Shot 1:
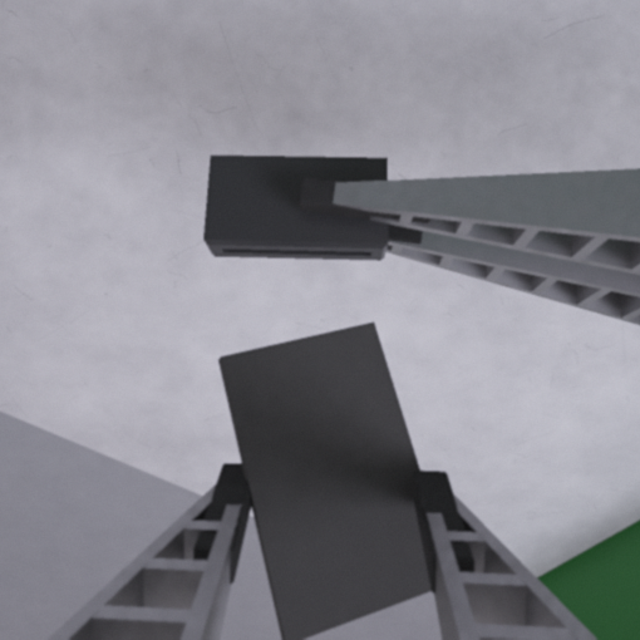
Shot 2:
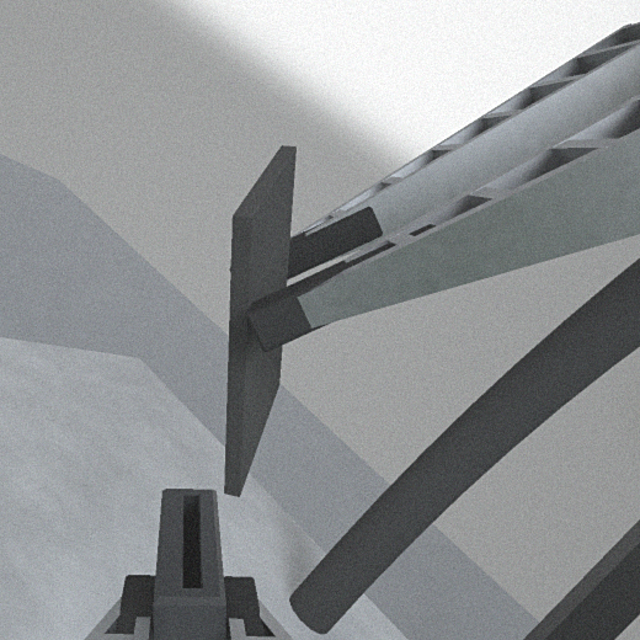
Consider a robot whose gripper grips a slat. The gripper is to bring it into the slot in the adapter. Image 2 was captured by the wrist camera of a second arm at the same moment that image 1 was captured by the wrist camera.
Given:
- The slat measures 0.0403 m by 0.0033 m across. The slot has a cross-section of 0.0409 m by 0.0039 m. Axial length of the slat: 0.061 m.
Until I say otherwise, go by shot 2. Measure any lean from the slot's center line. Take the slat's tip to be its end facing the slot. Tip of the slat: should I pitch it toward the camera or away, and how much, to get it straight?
Toward, 17°
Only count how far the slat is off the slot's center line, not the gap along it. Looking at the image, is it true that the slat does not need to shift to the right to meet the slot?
Yes
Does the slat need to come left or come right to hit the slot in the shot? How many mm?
Left, 14.3 mm
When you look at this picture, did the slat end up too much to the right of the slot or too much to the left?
right
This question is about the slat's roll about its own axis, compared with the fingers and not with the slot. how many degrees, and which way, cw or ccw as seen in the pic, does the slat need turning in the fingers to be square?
18° ccw
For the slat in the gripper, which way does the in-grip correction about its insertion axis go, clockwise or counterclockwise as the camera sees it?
counterclockwise
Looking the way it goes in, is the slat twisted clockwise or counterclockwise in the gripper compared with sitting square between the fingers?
It's twisted clockwise in the gripper.
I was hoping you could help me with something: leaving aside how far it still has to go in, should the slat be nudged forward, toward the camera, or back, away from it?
back
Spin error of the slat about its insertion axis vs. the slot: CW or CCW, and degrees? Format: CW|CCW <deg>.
CW 18
